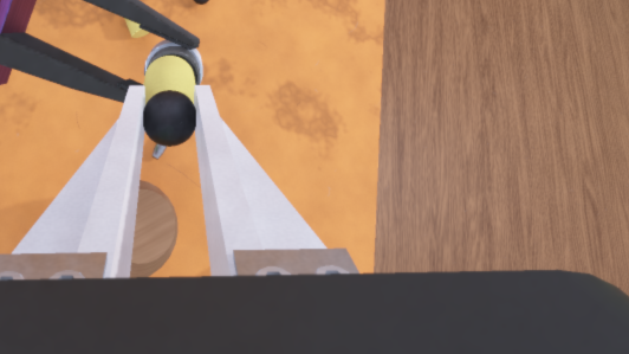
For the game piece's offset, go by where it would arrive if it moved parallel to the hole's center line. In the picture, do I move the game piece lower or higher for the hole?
Move it lower in the picture.
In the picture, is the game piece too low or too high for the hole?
It's too high in the picture.
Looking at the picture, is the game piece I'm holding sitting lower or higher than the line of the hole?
higher
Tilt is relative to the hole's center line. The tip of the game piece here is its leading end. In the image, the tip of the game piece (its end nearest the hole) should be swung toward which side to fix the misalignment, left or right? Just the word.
right
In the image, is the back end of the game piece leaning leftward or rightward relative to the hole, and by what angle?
Rightward, 2°
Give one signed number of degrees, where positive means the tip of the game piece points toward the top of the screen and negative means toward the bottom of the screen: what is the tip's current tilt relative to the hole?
5
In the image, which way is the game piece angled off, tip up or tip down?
Tip up
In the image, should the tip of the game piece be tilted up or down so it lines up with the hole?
down
